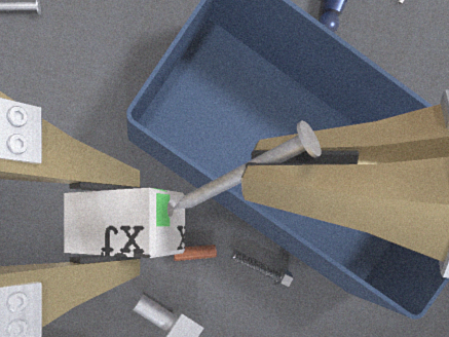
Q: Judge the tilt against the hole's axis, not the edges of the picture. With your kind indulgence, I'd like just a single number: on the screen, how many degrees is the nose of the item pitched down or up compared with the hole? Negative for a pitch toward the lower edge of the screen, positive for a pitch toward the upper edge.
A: -20°
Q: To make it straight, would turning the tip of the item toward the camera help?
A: Yes
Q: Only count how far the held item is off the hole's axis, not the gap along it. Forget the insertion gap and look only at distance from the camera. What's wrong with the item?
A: Too close to the camera.
